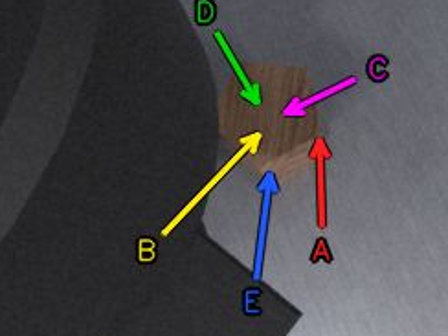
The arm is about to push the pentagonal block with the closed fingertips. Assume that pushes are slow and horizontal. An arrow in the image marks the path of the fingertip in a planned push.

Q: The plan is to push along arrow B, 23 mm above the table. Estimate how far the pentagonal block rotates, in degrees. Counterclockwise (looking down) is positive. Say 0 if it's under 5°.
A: 0
